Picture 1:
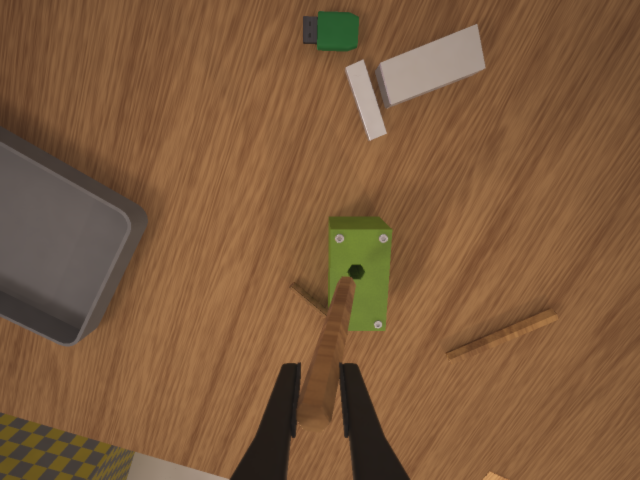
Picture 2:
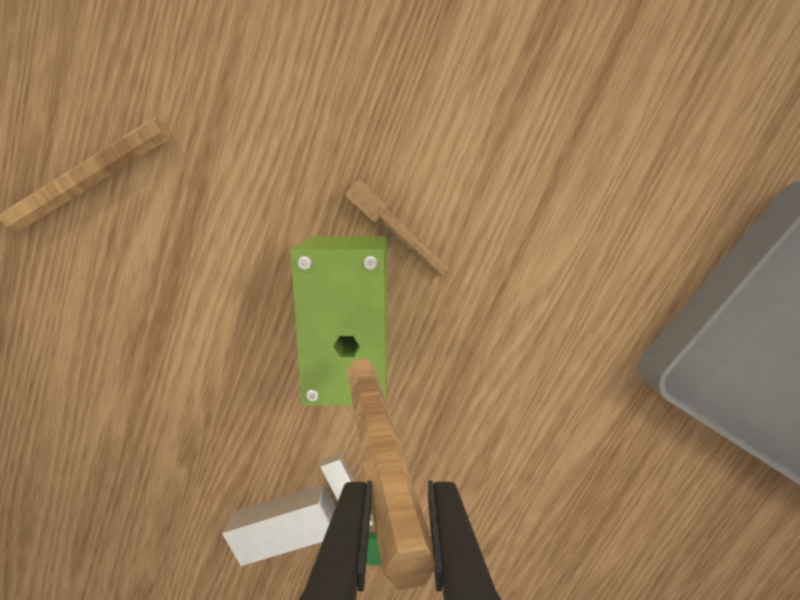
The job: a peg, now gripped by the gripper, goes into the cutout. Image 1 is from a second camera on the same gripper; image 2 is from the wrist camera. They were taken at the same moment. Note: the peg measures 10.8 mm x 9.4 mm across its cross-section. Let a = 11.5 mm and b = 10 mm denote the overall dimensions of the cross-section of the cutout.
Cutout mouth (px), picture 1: (356, 272)
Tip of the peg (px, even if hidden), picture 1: (346, 283)
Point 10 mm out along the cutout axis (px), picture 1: (358, 278)
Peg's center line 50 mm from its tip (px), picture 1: (333, 334)
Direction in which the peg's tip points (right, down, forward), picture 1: [0.19, -0.27, 0.94]
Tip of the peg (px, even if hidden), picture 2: (360, 369)
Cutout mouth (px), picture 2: (346, 347)
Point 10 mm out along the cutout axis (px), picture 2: (343, 356)
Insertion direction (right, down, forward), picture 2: [0.00, -0.27, 0.96]
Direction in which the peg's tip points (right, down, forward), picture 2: [-0.19, -0.26, 0.95]
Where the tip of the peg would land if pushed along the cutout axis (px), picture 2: (365, 349)
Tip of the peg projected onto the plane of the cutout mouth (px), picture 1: (343, 270)
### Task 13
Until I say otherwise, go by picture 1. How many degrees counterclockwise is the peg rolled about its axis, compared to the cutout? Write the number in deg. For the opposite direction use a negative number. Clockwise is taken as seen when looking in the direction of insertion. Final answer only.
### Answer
0.0
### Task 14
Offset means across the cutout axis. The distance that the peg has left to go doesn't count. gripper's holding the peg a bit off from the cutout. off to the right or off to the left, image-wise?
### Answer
to the left
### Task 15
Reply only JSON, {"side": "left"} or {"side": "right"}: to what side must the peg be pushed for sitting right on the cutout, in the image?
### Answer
{"side": "right"}
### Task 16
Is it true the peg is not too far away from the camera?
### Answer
Yes
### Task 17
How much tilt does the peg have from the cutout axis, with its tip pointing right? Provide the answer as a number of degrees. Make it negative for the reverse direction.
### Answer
10.7
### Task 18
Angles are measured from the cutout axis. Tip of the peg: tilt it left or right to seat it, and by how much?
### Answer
Left by 10.7°
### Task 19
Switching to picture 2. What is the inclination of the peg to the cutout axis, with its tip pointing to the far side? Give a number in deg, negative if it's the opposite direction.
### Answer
3.2
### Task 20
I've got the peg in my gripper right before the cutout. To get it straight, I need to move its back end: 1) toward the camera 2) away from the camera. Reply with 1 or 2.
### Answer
2
